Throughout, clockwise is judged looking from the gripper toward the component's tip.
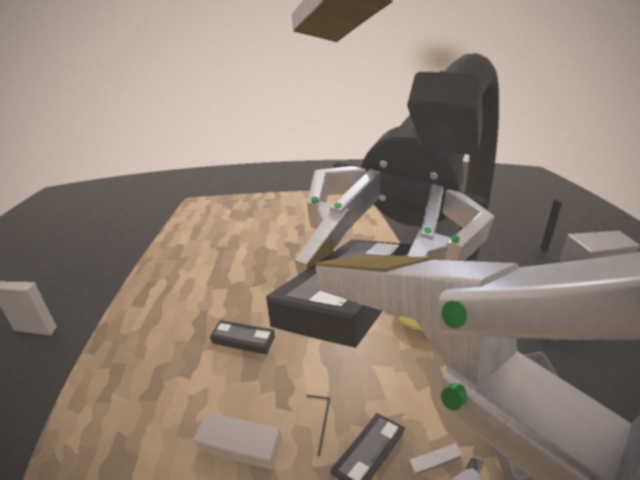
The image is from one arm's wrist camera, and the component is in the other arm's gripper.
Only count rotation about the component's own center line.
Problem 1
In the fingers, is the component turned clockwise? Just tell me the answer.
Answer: yes
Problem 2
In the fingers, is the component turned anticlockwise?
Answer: no
